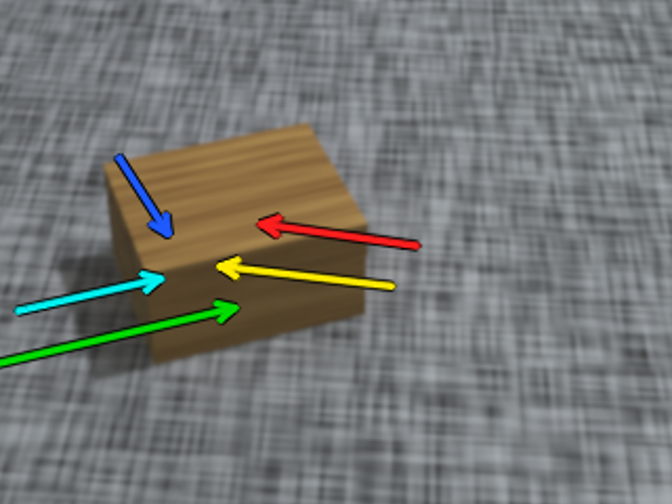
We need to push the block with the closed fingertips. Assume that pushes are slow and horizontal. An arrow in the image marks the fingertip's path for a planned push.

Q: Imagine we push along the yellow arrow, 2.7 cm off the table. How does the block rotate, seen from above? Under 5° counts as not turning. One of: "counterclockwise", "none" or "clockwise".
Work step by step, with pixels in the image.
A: The push goes from [391, 286] to [220, 266].
In the image, it goes mostly left.
The center of mass is at [234, 239]. Projected to the push's height, it's at [233, 215].
The push's line passes below the center of mass.
Pushing left, below the center of mass, turns it clockwise.
Answer: clockwise
